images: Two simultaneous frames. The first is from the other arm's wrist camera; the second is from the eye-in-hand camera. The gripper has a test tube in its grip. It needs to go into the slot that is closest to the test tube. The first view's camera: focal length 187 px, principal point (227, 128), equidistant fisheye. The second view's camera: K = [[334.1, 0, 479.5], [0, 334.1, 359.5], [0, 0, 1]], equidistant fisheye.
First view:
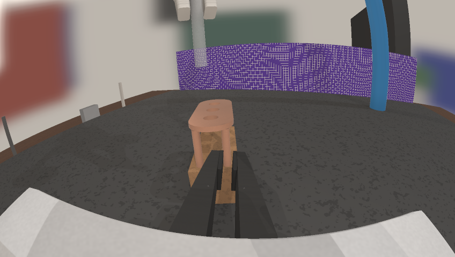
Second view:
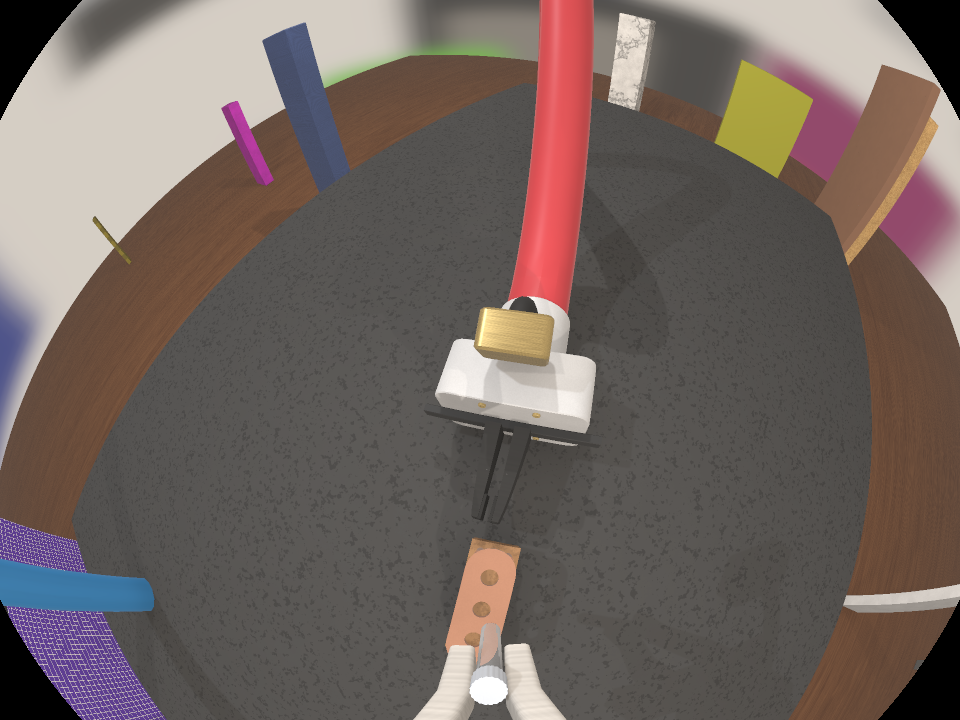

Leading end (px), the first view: (201, 66)
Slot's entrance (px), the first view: (212, 109)
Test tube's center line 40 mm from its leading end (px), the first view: (197, 14)
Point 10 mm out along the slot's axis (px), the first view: (211, 96)
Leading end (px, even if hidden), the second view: (490, 630)
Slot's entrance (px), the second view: (481, 609)
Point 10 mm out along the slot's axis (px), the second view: (480, 613)
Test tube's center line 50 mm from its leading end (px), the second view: (489, 671)
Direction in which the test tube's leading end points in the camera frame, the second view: [0.04, 0.47, 0.88]
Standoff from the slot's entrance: 32.8 mm
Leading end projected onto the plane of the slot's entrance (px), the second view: (491, 613)
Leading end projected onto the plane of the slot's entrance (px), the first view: (204, 109)
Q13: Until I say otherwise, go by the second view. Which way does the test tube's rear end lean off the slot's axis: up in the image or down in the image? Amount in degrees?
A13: 0°
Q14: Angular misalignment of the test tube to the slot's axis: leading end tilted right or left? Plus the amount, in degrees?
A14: Left, 1°
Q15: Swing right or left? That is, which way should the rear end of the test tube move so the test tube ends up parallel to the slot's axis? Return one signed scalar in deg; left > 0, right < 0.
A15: 1
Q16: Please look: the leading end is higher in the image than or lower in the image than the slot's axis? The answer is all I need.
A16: Lower
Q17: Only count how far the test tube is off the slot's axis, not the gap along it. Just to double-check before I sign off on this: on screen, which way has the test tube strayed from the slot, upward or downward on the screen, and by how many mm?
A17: Downward, 2.6 mm
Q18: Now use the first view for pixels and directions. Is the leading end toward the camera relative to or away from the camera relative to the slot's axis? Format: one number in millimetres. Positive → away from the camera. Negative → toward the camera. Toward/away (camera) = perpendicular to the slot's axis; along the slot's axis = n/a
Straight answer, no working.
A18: 2.0
